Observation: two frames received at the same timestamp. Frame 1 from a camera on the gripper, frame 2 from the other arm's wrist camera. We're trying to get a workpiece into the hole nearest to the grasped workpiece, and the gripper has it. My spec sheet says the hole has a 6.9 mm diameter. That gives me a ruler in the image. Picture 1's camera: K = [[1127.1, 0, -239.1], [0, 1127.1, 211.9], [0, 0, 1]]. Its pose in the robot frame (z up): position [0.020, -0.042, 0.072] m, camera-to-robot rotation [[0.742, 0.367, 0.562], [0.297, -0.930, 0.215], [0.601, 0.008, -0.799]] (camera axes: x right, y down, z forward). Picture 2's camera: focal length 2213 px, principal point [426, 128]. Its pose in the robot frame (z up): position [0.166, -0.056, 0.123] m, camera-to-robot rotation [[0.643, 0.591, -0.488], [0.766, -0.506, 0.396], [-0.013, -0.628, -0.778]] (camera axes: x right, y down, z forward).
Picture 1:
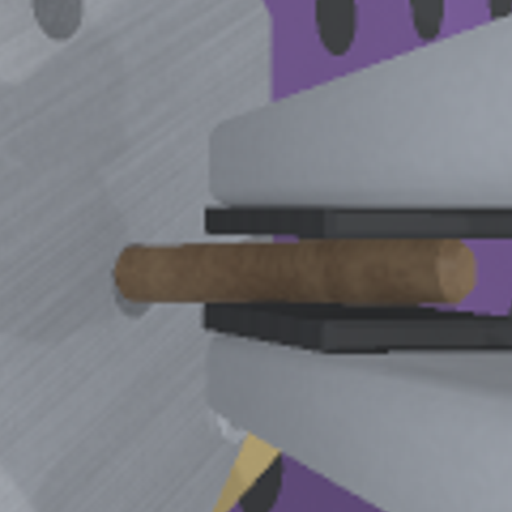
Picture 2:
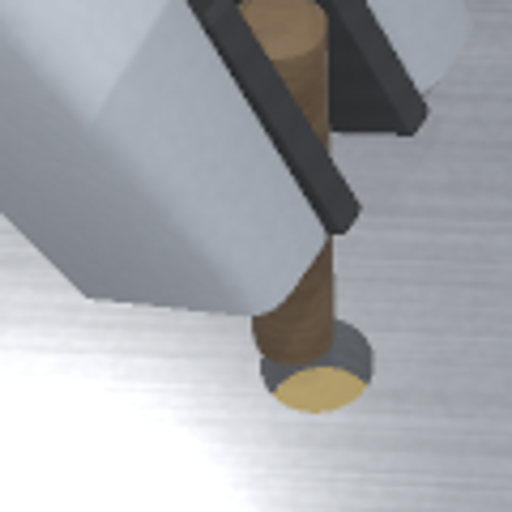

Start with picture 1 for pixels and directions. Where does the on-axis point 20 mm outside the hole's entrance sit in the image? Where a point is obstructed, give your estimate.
[361, 294]
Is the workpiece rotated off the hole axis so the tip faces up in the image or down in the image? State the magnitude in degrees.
3.6 deg down
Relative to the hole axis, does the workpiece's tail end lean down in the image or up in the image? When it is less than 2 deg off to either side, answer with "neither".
Up
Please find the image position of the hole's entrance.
[135, 280]
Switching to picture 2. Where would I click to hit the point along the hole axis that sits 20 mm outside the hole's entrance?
[298, 158]
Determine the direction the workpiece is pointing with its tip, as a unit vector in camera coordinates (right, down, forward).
[-0.01, 0.67, 0.74]
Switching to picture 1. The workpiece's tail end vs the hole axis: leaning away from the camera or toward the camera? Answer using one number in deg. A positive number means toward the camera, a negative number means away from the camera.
0.5
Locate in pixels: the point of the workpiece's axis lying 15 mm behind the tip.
[287, 271]
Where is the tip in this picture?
[125, 274]
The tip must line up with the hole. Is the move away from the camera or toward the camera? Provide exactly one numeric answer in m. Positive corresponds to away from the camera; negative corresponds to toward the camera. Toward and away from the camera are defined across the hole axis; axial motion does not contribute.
0.002
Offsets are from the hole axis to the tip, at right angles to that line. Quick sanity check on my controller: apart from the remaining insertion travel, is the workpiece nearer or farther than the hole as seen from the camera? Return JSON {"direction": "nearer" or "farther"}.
{"direction": "nearer"}
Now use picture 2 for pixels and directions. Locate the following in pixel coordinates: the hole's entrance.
[317, 364]
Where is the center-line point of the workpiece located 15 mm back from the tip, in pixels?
[286, 178]
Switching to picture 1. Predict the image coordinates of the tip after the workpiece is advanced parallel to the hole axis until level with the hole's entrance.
[122, 273]
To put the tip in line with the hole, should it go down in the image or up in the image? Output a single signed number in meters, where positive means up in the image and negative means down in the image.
-0.001
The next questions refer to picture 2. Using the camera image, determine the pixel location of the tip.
[294, 340]
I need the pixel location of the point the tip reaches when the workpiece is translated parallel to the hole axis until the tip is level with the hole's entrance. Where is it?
[294, 342]
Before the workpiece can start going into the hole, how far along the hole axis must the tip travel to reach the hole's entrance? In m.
0.000 m
